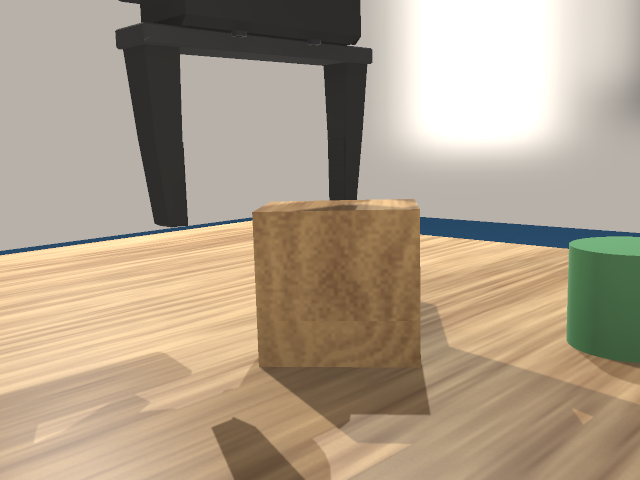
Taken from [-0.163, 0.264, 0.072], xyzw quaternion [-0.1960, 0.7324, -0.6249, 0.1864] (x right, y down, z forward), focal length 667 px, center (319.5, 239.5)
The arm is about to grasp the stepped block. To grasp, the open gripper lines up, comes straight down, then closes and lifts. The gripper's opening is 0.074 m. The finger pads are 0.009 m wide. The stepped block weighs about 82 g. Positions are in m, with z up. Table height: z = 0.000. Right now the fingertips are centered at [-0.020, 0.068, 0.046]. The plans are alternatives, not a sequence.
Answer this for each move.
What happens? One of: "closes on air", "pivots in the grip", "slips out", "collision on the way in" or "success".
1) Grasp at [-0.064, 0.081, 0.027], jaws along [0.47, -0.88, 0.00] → success
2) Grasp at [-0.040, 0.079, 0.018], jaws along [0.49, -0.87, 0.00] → success
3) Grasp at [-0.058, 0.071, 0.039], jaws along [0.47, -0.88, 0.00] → success
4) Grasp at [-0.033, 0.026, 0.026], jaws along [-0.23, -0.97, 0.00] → collision on the way in
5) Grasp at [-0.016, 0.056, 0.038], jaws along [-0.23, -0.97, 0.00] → closes on air
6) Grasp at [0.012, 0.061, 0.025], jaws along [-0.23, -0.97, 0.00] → closes on air
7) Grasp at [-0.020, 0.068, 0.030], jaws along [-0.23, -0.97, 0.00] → slips out
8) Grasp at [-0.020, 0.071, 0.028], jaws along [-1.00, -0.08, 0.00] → collision on the way in
